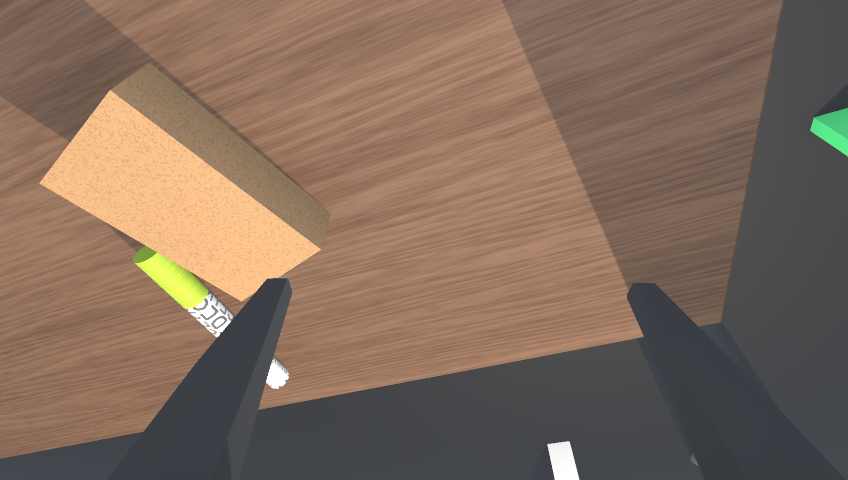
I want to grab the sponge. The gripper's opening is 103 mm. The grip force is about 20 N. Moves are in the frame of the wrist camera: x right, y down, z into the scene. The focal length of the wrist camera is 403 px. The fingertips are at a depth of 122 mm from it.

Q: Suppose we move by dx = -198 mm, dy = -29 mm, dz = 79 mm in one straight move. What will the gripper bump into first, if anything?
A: The sponge

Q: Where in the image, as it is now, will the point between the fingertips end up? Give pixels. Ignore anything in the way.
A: (49, 209)

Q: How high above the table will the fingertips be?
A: 5 mm

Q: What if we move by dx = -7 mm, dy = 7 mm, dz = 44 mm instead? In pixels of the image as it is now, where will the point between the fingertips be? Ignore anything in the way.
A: (433, 290)

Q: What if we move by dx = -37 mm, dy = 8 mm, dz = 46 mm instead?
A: (362, 293)

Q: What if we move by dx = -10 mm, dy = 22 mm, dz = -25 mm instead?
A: (429, 390)

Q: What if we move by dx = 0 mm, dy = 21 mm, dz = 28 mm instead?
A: (453, 332)
